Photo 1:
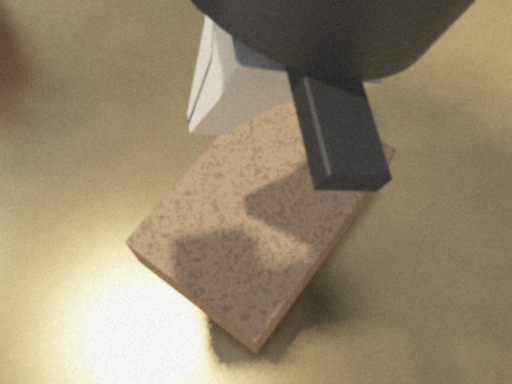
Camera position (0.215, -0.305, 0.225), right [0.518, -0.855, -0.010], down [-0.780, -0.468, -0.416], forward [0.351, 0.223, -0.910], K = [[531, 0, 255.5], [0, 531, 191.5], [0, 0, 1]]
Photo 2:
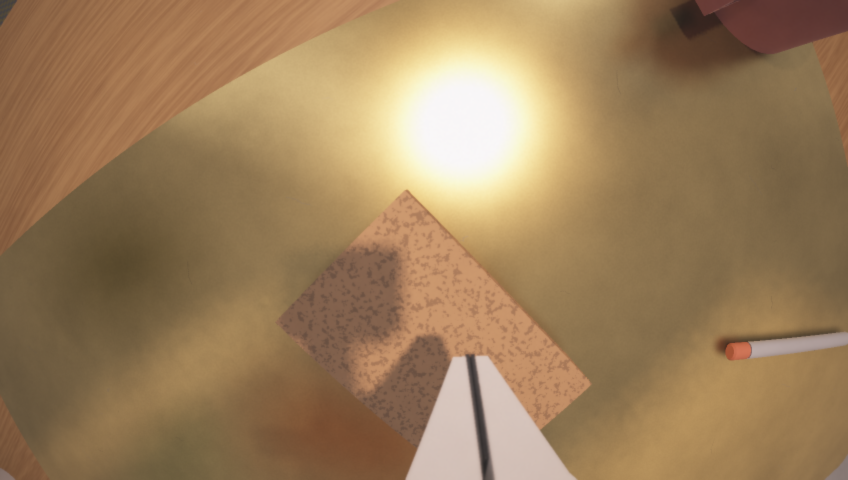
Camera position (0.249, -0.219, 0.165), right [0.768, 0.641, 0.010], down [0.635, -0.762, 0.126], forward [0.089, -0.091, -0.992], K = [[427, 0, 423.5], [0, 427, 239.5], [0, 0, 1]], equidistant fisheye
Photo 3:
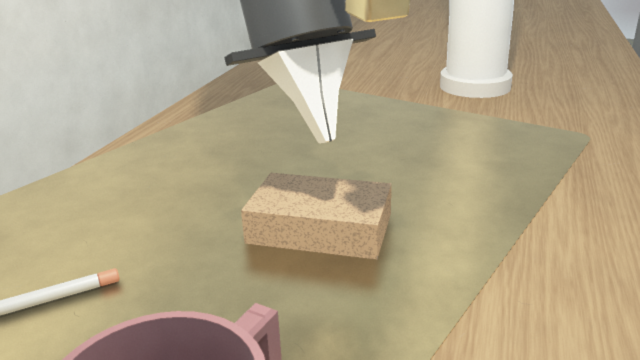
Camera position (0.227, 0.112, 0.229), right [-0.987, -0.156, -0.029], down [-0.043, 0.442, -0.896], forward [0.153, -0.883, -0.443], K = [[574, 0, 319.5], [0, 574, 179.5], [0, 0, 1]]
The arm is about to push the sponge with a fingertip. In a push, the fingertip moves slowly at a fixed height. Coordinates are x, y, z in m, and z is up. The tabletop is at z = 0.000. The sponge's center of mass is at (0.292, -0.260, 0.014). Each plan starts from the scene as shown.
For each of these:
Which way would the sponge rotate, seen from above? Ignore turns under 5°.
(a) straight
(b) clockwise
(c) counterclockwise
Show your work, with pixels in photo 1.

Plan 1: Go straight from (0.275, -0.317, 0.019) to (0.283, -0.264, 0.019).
Center of mass: (265, 207)
Path: (370, 306) to (263, 223)
Looking along the push, its line passes 0.008 m left of the center of mass.
Pushing on the left turns it clockwise.
Answer: b

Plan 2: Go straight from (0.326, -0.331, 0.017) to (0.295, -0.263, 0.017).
Center of mass: (265, 207)
Path: (450, 220) to (274, 201)
Looking along the push, its line passes 0.002 m right of the center of mass.
The fingertip meets that side 30° from head-on, so it slides along it, and the force ends up right of the center of mass.
That turns it counterclockwise.
Answer: c

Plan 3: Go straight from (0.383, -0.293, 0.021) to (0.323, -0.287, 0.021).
Center of mass: (265, 207)
Path: (425, 80) to (355, 174)
Looking along the push, its line passes 0.023 m left of the center of mass.
Pushing on the left turns it clockwise.
Answer: b

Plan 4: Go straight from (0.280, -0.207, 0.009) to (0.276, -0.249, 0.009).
Center of mass: (265, 207)
Path: (150, 177) to (223, 229)
Looking along the push, its line passes 0.017 m right of the center of mass.
Pushing on the right turns it counterclockwise.
Answer: c

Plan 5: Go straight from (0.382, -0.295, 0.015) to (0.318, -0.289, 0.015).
Center of mass: (265, 207)
Path: (425, 91) to (352, 190)
Looking along the push, its line passes 0.026 m left of the center of mass.
Pushing on the left turns it clockwise.
Answer: b
